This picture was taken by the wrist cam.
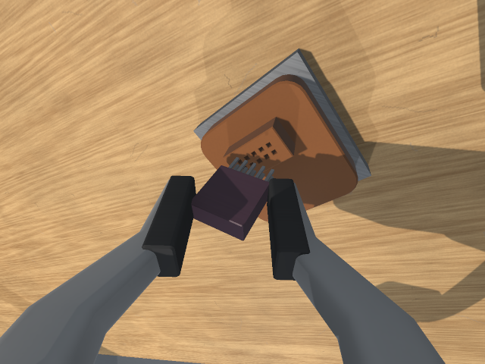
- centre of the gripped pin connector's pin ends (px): [254, 167]
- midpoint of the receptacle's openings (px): [256, 157]
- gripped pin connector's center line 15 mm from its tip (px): [235, 195]
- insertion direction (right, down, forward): [0.23, -0.56, 0.79]
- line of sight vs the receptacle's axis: 31°
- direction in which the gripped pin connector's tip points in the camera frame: [0.47, -0.65, 0.60]
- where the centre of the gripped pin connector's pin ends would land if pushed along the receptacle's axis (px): [258, 159]
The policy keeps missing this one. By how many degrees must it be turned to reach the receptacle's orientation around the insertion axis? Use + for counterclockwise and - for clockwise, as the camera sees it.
41°
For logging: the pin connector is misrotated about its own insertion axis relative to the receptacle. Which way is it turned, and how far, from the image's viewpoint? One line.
clockwise 41 degrees
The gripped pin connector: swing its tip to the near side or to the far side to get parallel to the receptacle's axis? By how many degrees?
far side, 14°
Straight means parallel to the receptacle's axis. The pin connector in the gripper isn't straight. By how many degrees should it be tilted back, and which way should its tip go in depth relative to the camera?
14°, tip away from the camera
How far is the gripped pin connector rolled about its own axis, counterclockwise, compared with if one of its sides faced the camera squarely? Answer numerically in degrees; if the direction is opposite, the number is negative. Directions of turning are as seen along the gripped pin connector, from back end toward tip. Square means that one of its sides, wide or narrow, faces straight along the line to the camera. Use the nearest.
24
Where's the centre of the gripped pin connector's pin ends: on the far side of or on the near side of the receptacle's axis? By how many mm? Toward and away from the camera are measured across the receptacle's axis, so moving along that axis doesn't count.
far side, 0.5 mm
